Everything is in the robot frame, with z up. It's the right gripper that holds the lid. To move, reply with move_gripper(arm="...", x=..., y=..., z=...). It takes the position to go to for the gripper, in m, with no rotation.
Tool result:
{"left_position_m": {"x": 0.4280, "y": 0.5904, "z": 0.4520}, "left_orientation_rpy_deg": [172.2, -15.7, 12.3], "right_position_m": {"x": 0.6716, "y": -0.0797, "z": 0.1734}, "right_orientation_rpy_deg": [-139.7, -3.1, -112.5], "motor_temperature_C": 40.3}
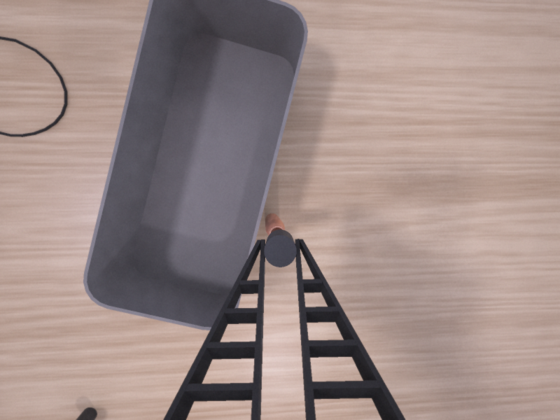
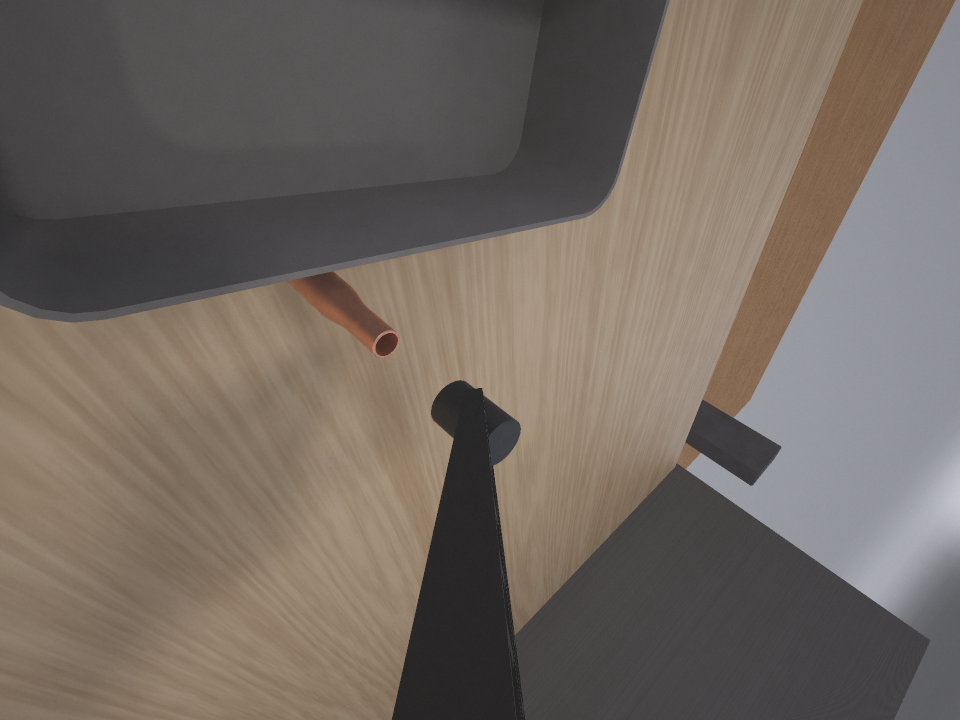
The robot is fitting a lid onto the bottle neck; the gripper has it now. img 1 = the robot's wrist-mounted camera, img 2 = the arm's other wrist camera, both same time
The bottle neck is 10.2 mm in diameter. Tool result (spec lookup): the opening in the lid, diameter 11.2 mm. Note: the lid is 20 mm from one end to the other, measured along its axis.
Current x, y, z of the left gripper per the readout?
{"x": 0.4280, "y": 0.5904, "z": 0.4520}

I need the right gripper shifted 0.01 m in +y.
move_gripper(arm="right", x=0.6716, y=-0.0697, z=0.1734)

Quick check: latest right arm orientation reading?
[-139.7, -3.1, -112.5]
